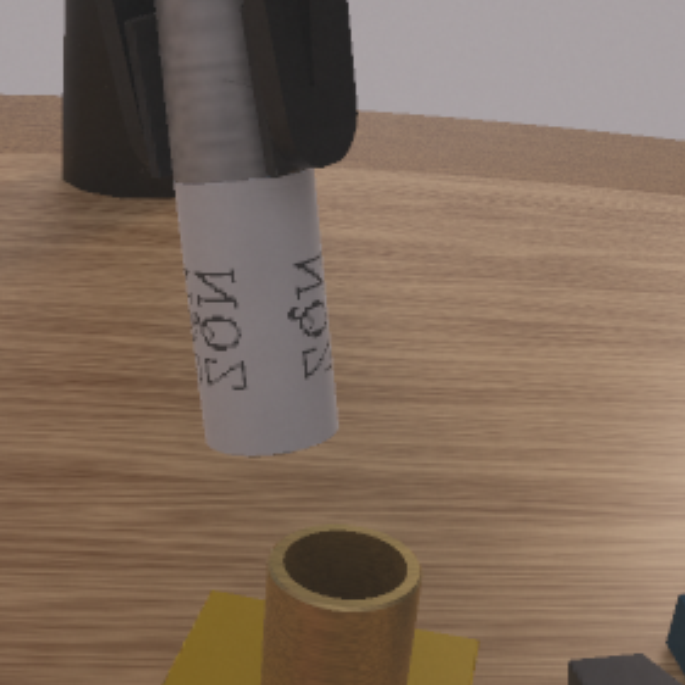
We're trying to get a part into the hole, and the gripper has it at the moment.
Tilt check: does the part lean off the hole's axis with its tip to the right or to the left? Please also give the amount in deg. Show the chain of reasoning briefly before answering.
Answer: Tip at (272, 436)
30 mm back along its center line: (242, 155)
If it were straight, that would be at (292, 163)
The difference has a component of 54.0 px to the left
At about 10.05 px/mm, that's 54.0 / 10.05 = 5.4 mm
Its back end leans asin(5.4 / 30) = 10° that way, so its tip points to the right
=> right, 10°
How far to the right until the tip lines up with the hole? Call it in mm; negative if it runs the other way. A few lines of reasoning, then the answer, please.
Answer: Tip at (272, 436), hole at (345, 563)
Gap along the axis ≈ 19.3 mm
Pushed straight in, it lands at (263, 585)
Its miss has a component of 80.2 px to the left
Scale that way ≈ 8.58 px/mm
Offset = 80.2 / 8.58 = 9.3 mm
=> +9.3
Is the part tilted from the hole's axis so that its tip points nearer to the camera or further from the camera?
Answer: nearer
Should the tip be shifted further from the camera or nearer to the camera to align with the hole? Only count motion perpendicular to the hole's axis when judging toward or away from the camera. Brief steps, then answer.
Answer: Tip at (272, 436), hole at (345, 563)
Gap along the axis ≈ 19.3 mm
Pushed straight in, it lands at (263, 585)
Its miss has a component of 28.0 px nearer to the camera
Scale that way ≈ 4.78 px/mm
Offset = 28.0 / 4.78 = 5.9 mm
=> further
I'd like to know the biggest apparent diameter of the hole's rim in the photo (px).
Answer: 125 px
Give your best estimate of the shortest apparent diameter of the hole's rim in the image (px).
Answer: 68 px
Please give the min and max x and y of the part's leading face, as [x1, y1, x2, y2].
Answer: [206, 415, 338, 458]
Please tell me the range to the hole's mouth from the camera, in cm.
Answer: 14.9 cm
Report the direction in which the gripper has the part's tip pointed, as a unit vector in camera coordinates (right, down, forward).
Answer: [0.08, 0.94, 0.33]
